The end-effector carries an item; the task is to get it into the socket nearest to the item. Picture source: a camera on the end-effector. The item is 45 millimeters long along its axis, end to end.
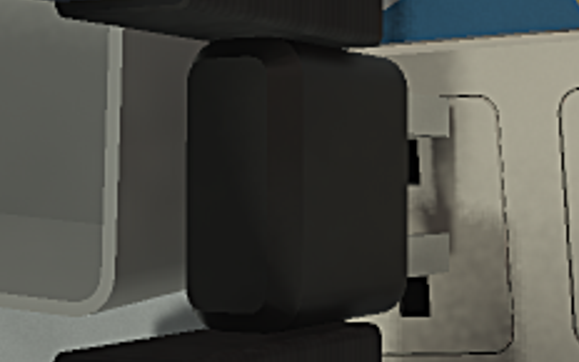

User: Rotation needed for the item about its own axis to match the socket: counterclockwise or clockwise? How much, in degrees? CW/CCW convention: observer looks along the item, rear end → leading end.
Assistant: Counterclockwise, 3°
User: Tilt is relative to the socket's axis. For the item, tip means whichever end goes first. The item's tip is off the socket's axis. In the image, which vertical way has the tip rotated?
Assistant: Down
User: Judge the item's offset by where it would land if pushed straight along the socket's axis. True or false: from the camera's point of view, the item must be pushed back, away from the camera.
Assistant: True
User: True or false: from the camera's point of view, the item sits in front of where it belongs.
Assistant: True
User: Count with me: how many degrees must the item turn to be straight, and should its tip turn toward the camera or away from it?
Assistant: 9 degrees, away from the camera.
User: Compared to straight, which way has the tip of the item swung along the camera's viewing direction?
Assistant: Toward the camera
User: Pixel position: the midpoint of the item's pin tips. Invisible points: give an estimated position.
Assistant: [440, 185]
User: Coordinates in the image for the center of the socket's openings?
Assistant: [408, 228]
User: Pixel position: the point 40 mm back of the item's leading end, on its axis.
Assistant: [258, 184]
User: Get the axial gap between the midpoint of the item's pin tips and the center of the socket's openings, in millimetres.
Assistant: 1.4 mm
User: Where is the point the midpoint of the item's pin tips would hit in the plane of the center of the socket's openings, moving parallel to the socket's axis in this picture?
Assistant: [444, 184]
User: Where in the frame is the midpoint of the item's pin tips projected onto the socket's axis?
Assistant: [404, 229]
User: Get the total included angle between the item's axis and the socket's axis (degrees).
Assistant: 10°
